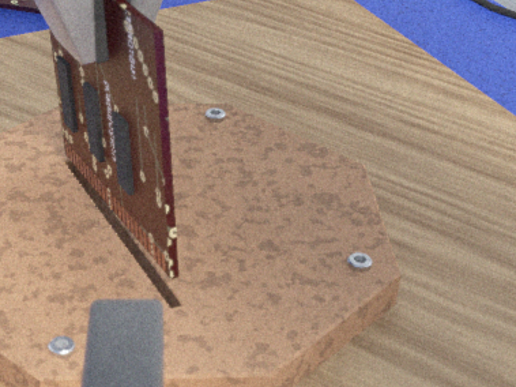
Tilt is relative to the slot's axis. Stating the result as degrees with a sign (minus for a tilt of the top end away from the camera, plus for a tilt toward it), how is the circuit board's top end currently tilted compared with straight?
-3°
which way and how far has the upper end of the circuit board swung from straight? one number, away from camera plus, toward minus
+3°
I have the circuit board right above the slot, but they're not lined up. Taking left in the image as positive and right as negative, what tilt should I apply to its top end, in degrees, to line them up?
-4°
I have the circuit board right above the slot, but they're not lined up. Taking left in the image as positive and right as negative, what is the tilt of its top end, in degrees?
4°
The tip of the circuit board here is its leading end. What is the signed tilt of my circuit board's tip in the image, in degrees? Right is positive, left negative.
4°
